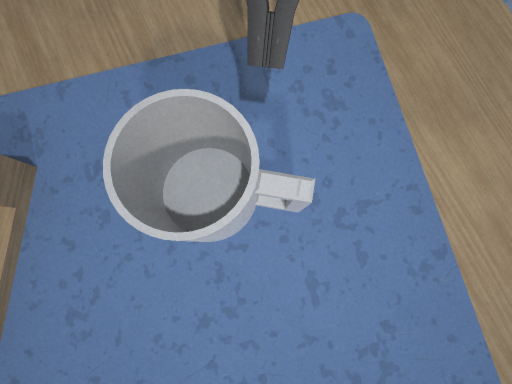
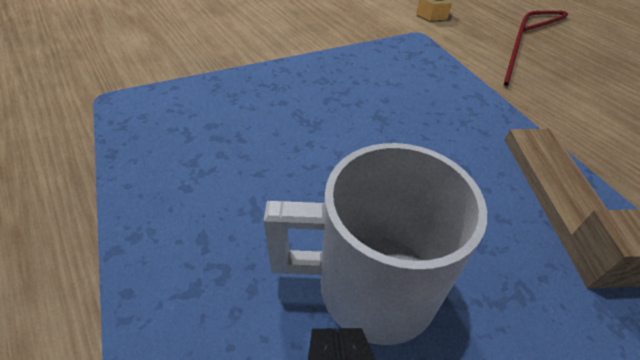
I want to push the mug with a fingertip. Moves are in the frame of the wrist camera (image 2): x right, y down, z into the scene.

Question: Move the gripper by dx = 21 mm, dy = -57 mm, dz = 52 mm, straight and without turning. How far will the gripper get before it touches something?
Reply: About 25 mm
